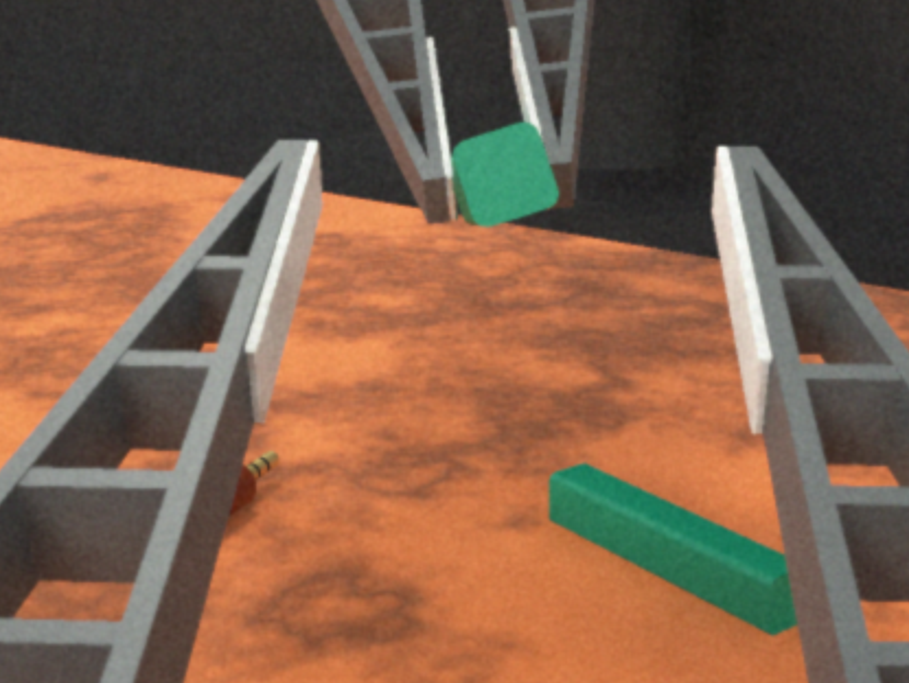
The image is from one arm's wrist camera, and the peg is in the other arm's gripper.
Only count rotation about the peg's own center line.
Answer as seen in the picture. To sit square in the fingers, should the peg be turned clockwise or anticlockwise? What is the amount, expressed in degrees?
11° clockwise
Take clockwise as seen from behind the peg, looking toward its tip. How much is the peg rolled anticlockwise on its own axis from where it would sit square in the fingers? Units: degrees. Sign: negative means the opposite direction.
-11
